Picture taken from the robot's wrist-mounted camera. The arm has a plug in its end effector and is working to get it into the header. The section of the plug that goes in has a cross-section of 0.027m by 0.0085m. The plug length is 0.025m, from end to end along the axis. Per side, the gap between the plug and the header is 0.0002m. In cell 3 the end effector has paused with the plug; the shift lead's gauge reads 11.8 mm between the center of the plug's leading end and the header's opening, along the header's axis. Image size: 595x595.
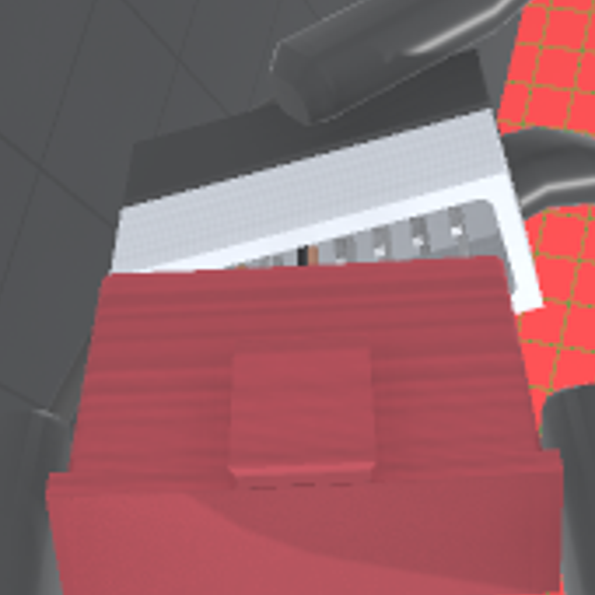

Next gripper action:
Twist the plug 14° anticlockwise, as seen from its tail end. Move the plug 2 mm to the right and 5 mm away from the viewer. Then push it straight in.
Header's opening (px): (328, 293)
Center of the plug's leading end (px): (305, 316)
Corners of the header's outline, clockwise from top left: (135, 290), (490, 195), (519, 295), (174, 384)
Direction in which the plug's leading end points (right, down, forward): [-0.03, -0.39, 0.92]
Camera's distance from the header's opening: 13.3 cm
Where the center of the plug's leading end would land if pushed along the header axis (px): (304, 231)
